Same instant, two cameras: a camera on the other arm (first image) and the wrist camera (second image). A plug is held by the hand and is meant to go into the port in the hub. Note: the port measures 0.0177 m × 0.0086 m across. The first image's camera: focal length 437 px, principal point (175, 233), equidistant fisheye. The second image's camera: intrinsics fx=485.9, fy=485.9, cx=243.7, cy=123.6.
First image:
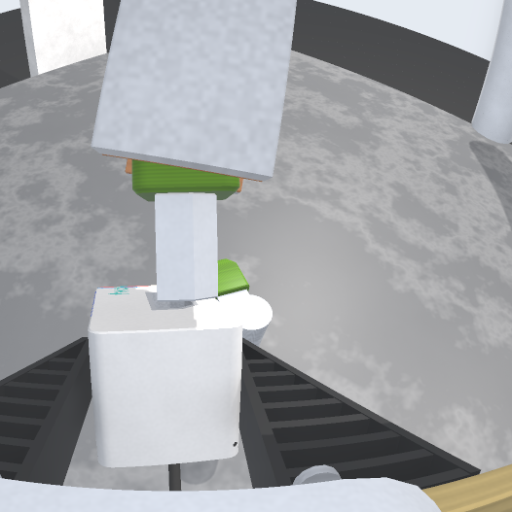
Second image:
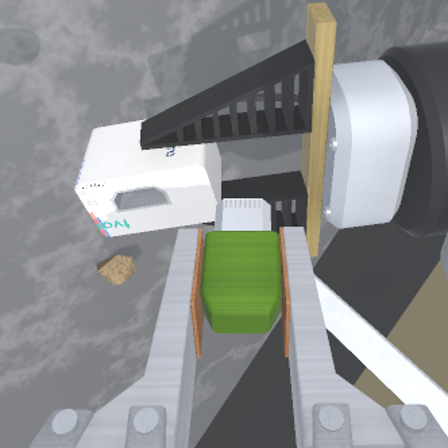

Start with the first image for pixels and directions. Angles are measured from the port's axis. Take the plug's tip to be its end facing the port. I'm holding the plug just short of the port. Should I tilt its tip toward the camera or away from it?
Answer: Away from the camera.

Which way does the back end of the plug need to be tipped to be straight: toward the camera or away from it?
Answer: The back end needs to be tipped toward the camera.

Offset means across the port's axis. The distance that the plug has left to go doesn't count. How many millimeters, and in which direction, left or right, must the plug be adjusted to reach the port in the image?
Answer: 3.3 mm, left

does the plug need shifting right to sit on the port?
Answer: no

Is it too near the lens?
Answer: Yes

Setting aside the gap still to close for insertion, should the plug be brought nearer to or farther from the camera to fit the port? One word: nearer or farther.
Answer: farther
